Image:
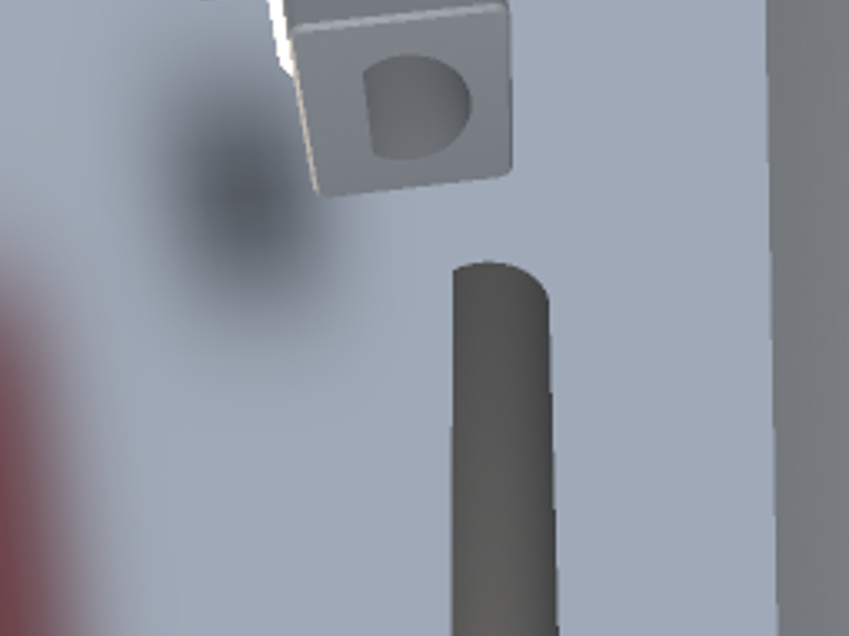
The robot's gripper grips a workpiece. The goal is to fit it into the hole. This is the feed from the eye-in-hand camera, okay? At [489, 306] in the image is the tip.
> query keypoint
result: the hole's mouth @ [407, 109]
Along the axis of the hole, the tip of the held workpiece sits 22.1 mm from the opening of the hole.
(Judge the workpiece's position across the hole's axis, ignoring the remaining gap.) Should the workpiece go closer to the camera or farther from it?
Closer
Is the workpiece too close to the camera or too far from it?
Too far
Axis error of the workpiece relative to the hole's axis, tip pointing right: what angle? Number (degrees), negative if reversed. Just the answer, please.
8.3
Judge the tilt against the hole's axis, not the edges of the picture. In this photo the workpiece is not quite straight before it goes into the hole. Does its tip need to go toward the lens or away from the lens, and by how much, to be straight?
Toward the lens, 2.7°
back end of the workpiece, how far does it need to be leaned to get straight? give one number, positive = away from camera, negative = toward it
+2.7°
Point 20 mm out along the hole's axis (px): [439, 285]
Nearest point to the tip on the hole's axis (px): [442, 305]
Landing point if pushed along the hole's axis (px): [451, 112]
